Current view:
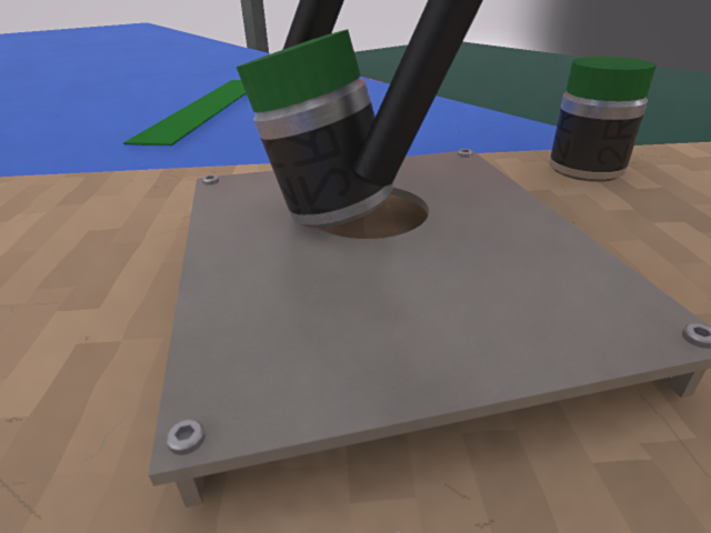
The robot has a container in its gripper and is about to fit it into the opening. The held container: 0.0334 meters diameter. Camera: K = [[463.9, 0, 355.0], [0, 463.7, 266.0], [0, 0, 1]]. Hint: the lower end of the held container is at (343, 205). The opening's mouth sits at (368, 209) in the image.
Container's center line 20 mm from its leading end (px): (323, 144)
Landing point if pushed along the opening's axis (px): (344, 217)
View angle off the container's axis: 70 degrees

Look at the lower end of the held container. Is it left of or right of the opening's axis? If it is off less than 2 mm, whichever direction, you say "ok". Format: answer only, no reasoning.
Left

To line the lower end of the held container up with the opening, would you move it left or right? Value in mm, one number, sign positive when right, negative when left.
7.8
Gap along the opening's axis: 4.1 mm
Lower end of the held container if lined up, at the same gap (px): (368, 197)

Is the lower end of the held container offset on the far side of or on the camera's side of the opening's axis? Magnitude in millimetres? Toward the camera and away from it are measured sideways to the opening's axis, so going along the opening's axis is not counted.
5.2 mm to the camera's side

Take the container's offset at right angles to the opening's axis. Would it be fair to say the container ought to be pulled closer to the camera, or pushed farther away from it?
pushed
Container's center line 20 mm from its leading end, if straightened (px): (341, 142)

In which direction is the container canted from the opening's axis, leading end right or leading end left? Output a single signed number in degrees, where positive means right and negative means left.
15

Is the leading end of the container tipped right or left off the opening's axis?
Right

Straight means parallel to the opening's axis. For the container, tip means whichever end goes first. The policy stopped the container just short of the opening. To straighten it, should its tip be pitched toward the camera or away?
Its tip should be pitched away from the camera.

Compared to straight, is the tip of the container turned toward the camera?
Yes
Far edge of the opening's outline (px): (366, 185)
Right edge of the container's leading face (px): (388, 192)
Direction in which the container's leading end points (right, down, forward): [0.29, 0.84, 0.46]
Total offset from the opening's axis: 9.4 mm
